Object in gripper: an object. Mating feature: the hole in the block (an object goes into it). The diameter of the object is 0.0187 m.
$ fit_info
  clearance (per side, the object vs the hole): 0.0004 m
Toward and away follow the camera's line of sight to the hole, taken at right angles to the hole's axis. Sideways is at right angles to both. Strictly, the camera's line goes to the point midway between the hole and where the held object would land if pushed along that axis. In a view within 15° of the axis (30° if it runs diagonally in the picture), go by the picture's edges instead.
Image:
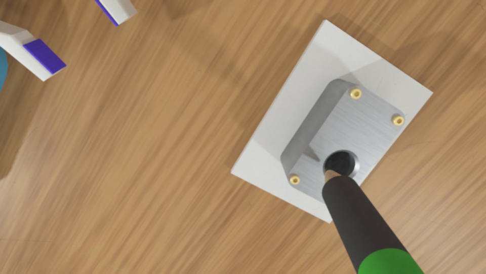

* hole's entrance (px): (341, 166)
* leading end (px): (326, 169)
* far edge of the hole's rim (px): (349, 177)
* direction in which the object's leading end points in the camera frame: [0.03, -0.32, 0.95]
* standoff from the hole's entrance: 4.3 mm
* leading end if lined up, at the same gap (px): (343, 169)
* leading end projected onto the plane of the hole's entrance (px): (324, 166)

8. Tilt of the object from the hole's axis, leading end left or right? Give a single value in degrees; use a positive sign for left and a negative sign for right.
-3

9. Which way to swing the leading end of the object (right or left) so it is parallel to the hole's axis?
left

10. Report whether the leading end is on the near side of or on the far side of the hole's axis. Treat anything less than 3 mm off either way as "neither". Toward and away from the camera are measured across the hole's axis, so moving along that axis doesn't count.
near side

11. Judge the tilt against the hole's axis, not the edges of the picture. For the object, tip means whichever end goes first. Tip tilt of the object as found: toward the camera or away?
As found, the tip is tilted 2° away from the camera.
